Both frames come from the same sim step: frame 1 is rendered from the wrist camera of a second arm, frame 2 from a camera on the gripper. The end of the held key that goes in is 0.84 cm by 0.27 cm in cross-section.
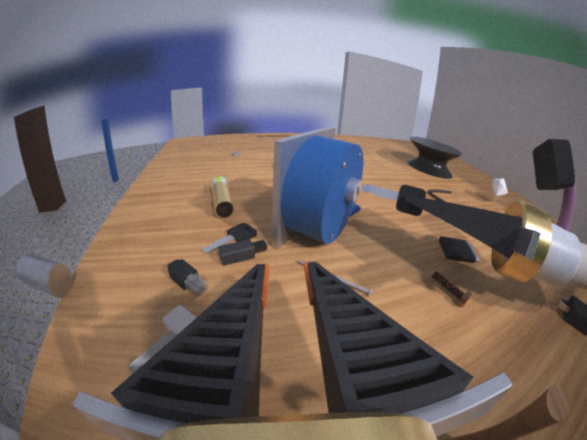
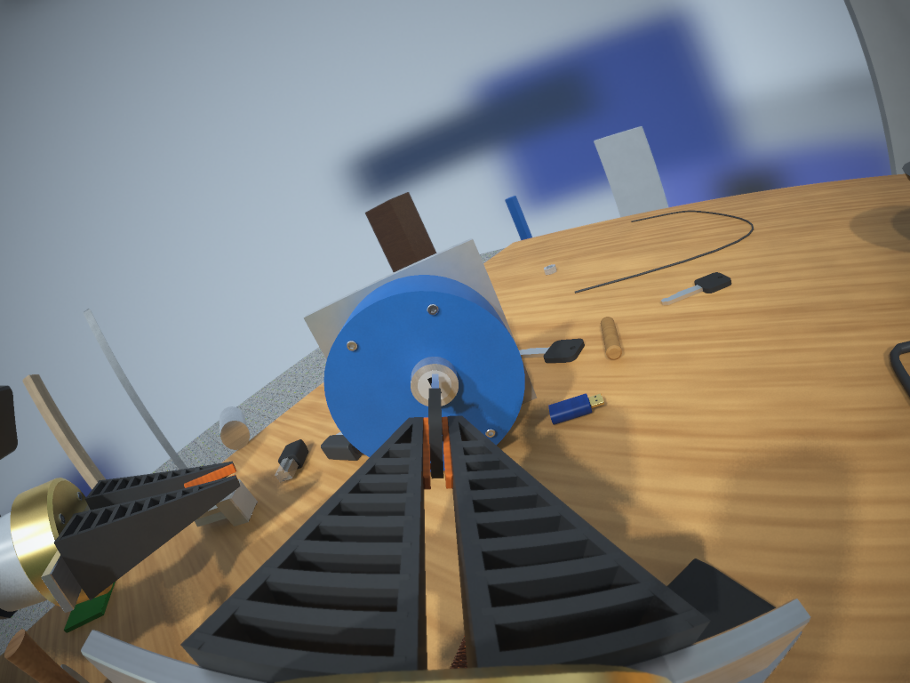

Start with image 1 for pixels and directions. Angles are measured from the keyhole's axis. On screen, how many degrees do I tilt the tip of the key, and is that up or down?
4°, up
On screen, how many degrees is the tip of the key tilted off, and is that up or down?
4°, down
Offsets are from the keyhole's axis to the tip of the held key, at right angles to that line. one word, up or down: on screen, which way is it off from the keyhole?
up
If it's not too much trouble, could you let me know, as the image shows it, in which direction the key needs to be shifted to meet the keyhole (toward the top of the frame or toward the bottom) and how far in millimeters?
Toward the bottom of the frame, 3.9 mm
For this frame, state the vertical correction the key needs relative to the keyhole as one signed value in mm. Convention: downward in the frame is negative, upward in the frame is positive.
-3.9 mm
